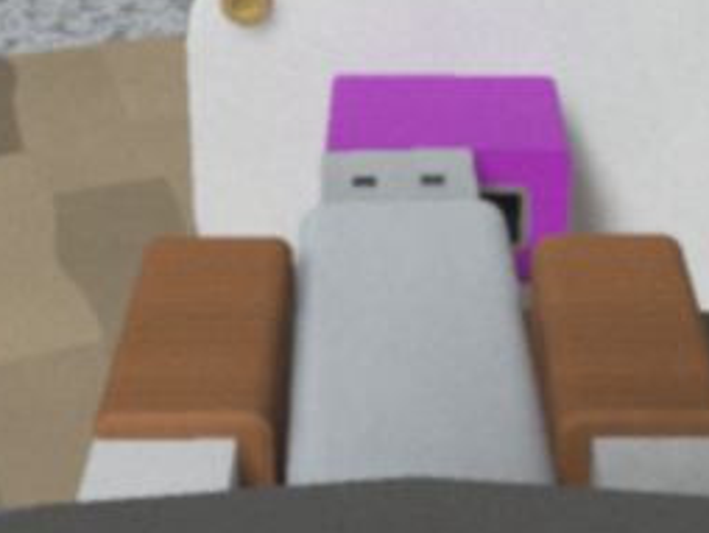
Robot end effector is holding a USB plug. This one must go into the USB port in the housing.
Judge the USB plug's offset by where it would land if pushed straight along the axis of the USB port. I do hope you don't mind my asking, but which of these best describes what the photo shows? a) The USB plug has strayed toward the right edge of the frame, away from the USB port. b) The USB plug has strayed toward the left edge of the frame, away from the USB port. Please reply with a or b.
b

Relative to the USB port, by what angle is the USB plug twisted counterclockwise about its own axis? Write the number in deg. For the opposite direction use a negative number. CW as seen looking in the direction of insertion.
1

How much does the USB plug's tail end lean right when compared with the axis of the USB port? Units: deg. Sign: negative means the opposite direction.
3

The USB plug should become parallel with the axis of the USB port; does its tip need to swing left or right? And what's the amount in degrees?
Right, 3 deg

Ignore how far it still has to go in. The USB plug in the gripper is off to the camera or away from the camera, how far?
To the camera, 5.1 mm.

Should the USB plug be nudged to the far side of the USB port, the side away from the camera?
Yes

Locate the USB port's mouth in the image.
(446,217)

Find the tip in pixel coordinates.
(395,174)

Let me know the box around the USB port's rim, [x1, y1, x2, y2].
[371, 191, 522, 244]

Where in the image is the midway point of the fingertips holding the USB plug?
(413,319)

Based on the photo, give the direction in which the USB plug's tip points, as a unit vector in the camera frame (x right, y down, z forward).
[-0.05, -0.37, 0.93]

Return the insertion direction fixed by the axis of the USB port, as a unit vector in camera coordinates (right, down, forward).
[0.00, -0.39, 0.92]

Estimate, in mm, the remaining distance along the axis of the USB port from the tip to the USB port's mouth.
1.8 mm

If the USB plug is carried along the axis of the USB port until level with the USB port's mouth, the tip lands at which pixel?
(395,163)

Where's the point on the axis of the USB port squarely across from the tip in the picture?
(446,228)
